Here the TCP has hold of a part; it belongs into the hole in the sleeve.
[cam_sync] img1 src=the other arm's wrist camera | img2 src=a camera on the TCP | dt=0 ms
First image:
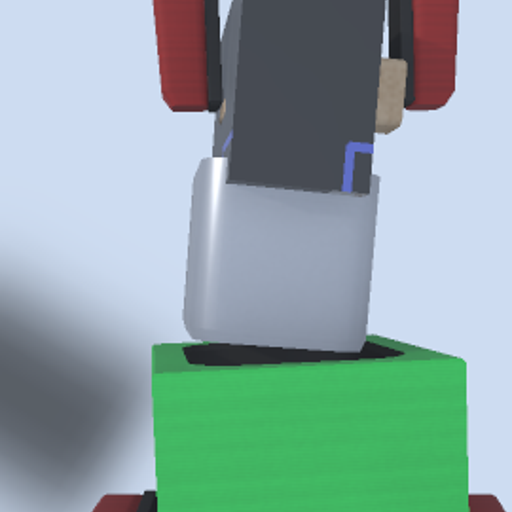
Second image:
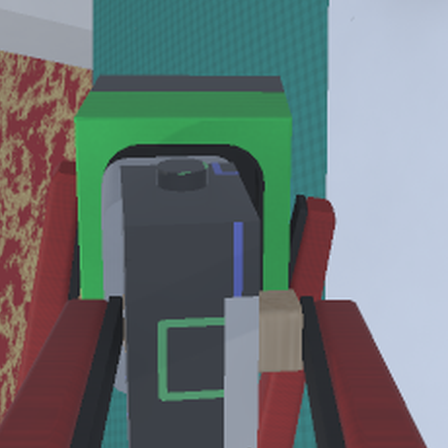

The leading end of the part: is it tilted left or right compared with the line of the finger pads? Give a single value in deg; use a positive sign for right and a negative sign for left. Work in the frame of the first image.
-7
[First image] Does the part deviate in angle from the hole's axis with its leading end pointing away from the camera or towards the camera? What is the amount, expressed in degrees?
1° towards
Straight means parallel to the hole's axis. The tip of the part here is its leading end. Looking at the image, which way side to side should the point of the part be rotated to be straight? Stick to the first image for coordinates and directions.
Right
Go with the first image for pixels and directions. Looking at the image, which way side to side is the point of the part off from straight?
Left
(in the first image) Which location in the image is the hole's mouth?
[285, 350]
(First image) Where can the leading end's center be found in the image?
[266, 339]
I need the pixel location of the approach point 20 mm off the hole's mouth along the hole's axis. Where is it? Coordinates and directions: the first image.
[279, 201]
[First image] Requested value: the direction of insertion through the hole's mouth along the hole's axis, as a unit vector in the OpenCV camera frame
[0.03, 1.00, 0.09]
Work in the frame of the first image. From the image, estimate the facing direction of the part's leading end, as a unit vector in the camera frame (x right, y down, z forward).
[-0.08, 0.99, 0.06]
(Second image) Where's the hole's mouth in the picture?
[184, 245]
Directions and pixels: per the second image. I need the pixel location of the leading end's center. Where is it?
[169, 243]
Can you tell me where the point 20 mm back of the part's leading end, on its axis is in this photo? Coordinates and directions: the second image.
[178, 291]
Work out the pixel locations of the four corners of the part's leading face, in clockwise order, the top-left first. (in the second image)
[104, 160], [232, 156], [231, 320], [109, 326]
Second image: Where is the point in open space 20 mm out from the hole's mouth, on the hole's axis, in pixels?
[179, 295]
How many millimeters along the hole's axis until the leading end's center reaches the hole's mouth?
1.5 mm
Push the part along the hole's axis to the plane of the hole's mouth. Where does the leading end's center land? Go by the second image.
[170, 240]
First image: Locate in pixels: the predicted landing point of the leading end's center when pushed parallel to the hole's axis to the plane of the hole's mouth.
[266, 350]
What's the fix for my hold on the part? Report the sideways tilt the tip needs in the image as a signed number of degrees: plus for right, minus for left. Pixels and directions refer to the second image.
7°
